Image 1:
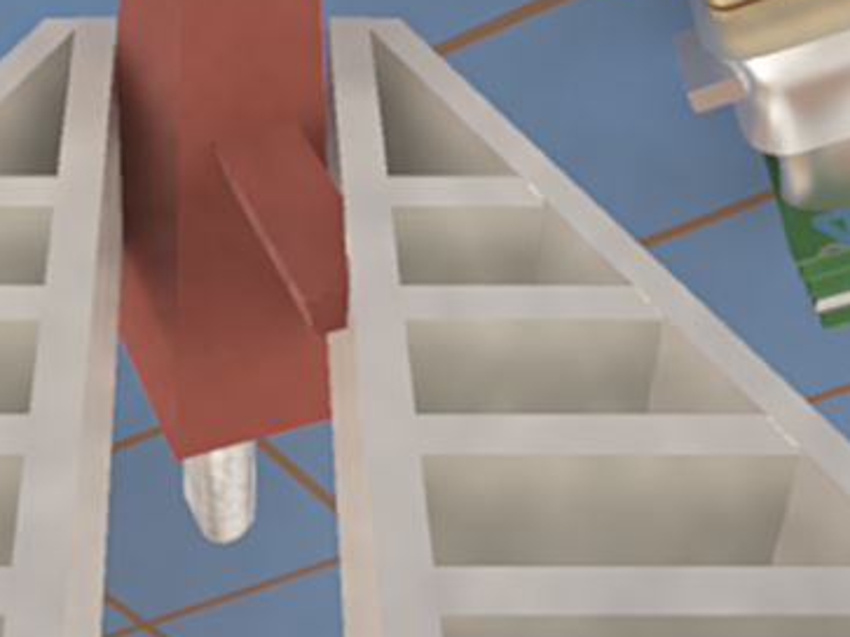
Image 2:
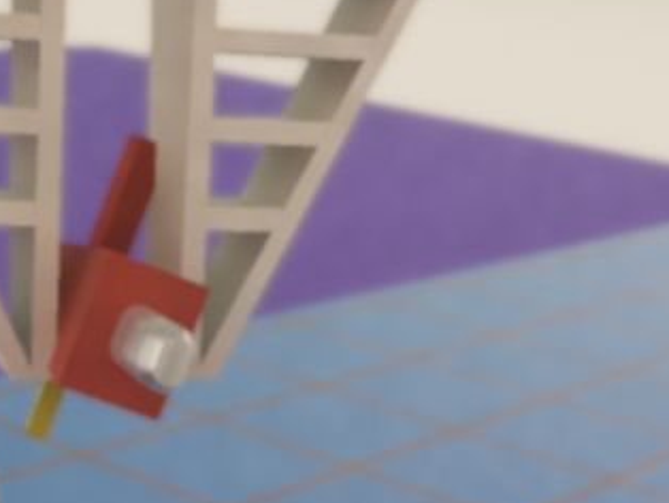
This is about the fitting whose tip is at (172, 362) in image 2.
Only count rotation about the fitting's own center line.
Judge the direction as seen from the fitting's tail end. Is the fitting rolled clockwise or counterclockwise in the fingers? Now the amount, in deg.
counterclockwise, 20°

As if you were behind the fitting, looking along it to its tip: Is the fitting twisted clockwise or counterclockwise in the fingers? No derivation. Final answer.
counterclockwise

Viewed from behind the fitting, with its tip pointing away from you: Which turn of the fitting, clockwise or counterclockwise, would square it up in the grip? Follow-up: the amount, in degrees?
clockwise, 20°
